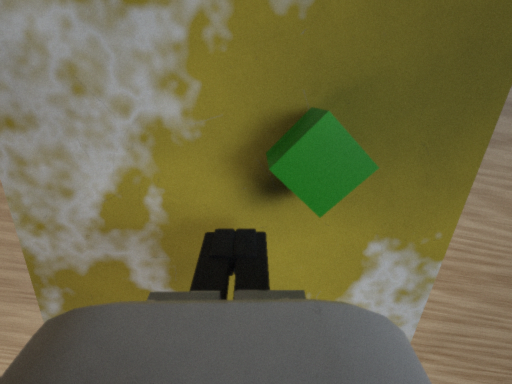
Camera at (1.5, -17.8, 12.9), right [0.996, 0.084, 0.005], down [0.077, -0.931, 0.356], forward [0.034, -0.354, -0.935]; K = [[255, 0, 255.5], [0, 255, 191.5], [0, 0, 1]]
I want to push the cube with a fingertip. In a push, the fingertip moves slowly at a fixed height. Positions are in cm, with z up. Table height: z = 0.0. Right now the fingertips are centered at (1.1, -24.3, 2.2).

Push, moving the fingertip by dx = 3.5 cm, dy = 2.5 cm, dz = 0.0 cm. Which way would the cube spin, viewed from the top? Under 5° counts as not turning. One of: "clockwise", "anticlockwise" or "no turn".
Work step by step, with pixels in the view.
The push goes from (236, 238) to (316, 195).
In the view, it goes mostly right.
The center of mass is at (315, 159). Projected to the push's height, it's at (318, 162).
The push's line passes below the center of mass.
Pushing right, below the center of mass, turns it counterclockwise.
Answer: anticlockwise

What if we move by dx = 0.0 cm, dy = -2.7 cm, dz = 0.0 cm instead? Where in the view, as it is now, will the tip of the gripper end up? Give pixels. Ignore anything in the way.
(233, 282)

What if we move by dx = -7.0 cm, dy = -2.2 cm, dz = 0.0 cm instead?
(95, 266)
